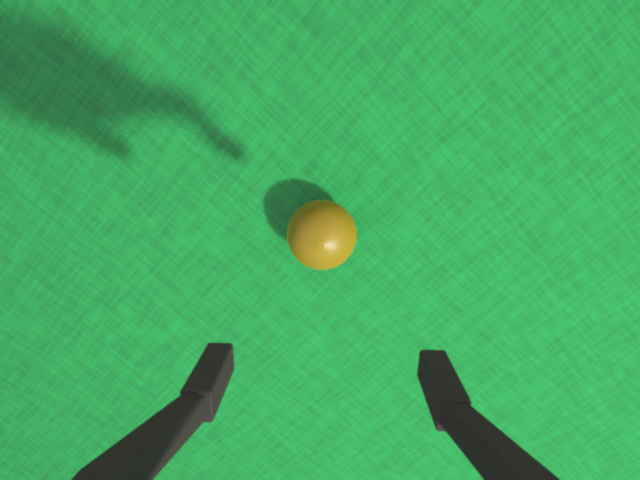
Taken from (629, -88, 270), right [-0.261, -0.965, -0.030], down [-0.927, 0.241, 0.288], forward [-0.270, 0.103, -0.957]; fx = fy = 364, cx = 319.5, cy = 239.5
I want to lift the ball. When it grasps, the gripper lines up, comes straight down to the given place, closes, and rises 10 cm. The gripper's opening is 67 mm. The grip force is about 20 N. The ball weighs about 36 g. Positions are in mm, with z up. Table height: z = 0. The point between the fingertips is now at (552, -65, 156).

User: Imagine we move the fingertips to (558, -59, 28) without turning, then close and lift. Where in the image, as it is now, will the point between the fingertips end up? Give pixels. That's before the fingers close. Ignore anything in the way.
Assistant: (317, 244)

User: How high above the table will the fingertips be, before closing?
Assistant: 28 mm

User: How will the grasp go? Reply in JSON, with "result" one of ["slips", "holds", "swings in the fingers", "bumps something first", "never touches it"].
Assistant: {"result": "holds"}

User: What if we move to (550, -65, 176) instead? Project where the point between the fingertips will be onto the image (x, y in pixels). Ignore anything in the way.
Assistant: (326, 404)

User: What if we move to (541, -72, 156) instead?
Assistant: (349, 380)

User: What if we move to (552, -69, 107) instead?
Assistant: (334, 298)

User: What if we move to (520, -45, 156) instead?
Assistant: (296, 438)

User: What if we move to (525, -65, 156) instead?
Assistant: (343, 417)

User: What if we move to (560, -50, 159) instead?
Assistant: (278, 354)

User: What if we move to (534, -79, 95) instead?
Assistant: (361, 314)

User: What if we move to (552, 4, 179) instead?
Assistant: (117, 448)
